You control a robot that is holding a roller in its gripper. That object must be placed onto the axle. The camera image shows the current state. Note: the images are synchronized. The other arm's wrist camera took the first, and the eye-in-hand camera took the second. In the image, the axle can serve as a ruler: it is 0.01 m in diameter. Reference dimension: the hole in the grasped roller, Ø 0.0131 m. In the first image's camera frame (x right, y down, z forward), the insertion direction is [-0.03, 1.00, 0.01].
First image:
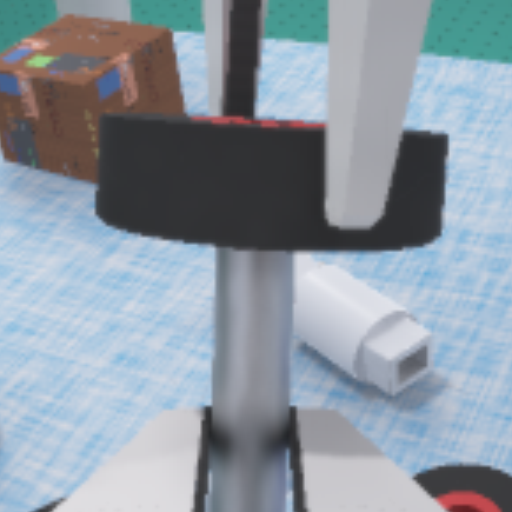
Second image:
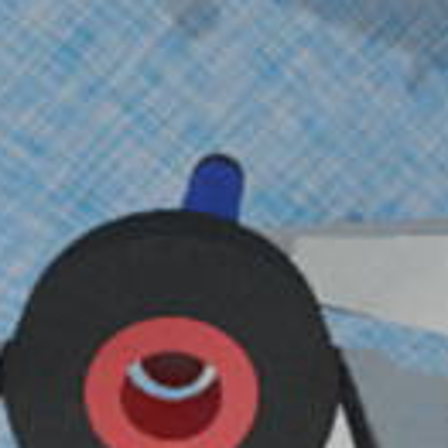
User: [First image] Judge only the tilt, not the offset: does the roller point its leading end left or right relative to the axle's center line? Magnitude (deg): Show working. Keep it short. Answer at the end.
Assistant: Leading end at (268, 226)
10 mm back along its center line: (273, 146)
If it were straight, that would be at (270, 146)
The difference has a component of 2.3 px right
At about 8.05 px/mm, that's 2.3 / 8.05 = 0.3 mm
Its back end leans asin(0.3 / 10) = 2° that way, so its leading end points left
Answer: left, 2°
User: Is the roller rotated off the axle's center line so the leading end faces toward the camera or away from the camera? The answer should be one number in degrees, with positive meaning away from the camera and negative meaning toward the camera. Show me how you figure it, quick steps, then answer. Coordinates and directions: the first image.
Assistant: If it were straight, the roller would be seen about 88° from end-on
It's seen about 83° from end-on
Its back end leans 88 - 83 = 5° toward the camera, so its leading end points away from the camera
Answer: 5
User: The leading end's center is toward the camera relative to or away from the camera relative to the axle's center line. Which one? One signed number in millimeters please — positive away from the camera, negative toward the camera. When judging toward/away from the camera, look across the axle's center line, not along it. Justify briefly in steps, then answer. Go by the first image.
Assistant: The first image: leading end at (268, 226), axle at (255, 248)
The second image: leading end at (172, 356), axle at (173, 357)
Let g be the gap along the axis, d the offset away from the first image's camera, and s the offset to the right in the first image
s ≈ 1.5 mm
In the first image it looks 2.8 mm out along the axis: 1.0 g + 0.06 d = 2.8
In the second image it looks -0.2 mm across the axis (right is positive): -1.0 d + 0.08 s = -0.2
Solving: g = 2.8 mm, d = 0.3 mm
Answer: 0.3
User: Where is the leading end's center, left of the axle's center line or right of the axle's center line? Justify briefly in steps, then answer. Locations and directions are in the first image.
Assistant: Leading end at (268, 226), axle at (255, 248)
Gap along the axis ≈ 2.8 mm
Pushed straight on, it lands at (267, 248)
Its miss has a component of 11.8 px right
Scale that way ≈ 8.02 px/mm
Offset = 11.8 / 8.02 = 1.5 mm
Answer: right
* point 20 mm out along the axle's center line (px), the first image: (260, 88)
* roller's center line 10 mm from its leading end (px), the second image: (171, 387)
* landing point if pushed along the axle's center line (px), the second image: (174, 348)
